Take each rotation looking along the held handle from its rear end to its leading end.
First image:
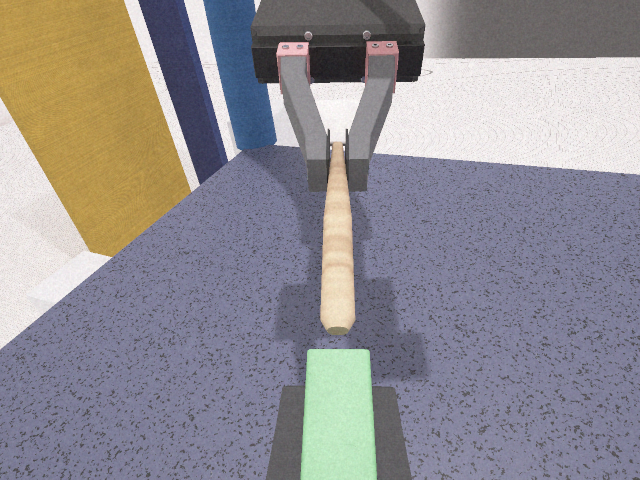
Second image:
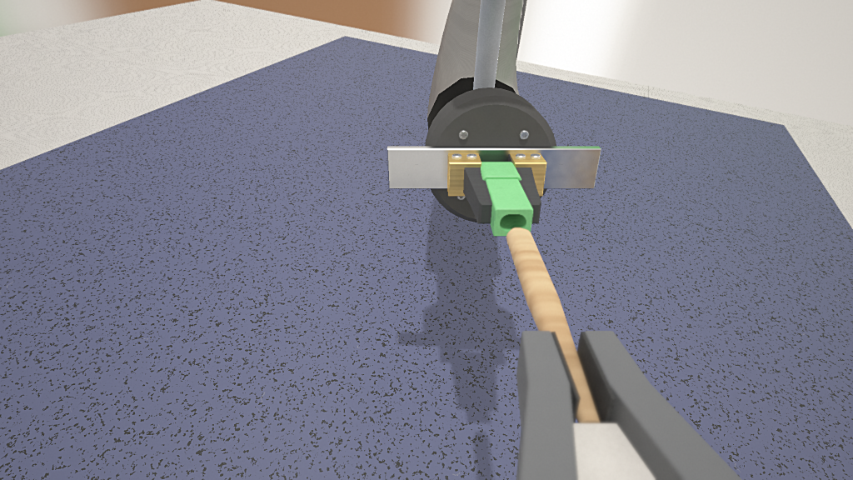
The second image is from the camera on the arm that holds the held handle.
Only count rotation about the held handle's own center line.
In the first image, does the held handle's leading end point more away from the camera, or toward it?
toward
